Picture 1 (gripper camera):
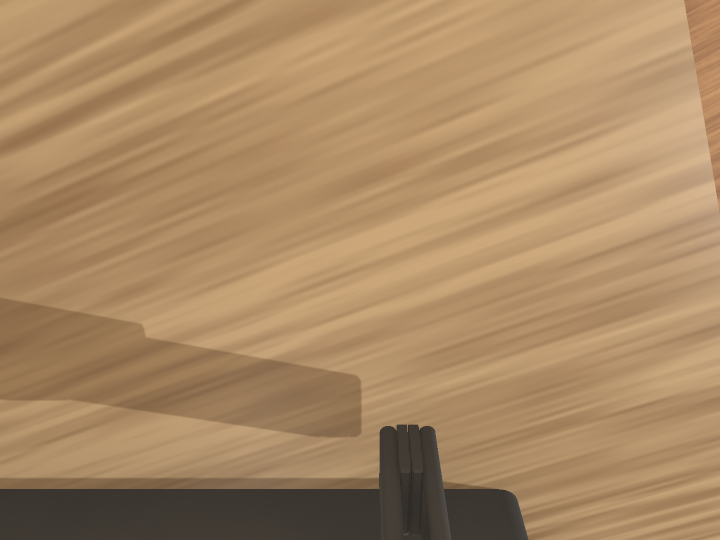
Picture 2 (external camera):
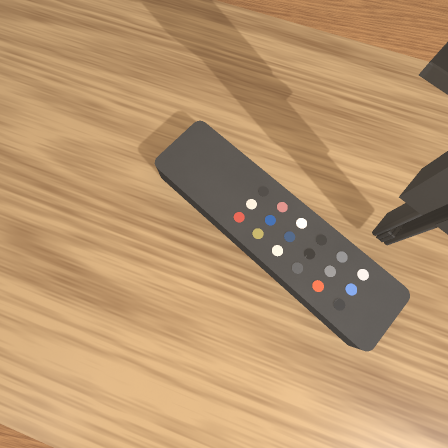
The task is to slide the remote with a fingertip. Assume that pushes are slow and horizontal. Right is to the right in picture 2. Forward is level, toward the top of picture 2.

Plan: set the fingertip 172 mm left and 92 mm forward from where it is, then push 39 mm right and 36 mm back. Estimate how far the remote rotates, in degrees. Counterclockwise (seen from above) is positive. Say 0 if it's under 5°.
0
